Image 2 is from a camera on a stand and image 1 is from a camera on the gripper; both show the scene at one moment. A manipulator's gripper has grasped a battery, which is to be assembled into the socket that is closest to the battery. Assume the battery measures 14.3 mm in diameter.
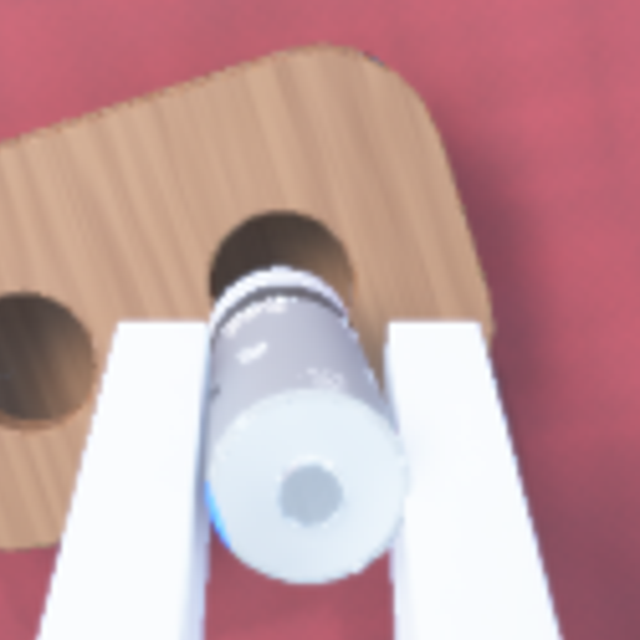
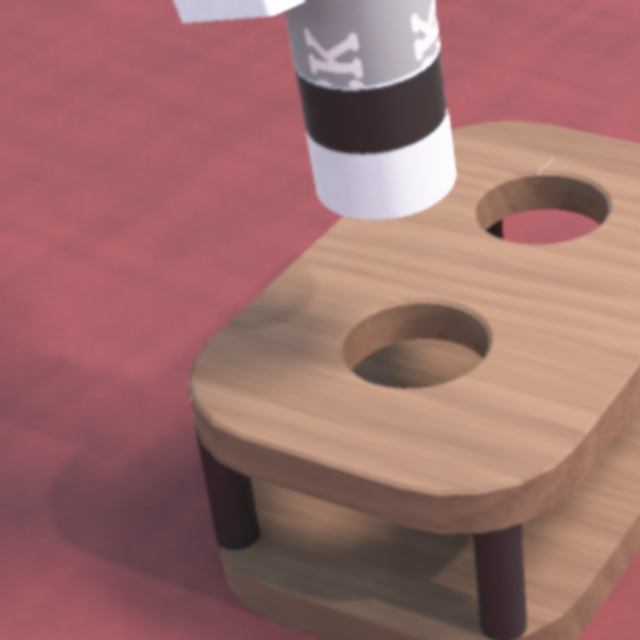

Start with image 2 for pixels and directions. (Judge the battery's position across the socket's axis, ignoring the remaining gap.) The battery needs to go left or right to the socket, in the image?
Right
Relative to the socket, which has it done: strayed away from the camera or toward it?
away
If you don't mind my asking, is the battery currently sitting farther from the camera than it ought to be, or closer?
farther
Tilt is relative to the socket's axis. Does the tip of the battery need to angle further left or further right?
Further left
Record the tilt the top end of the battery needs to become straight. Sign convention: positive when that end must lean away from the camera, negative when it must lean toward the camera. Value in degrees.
2°
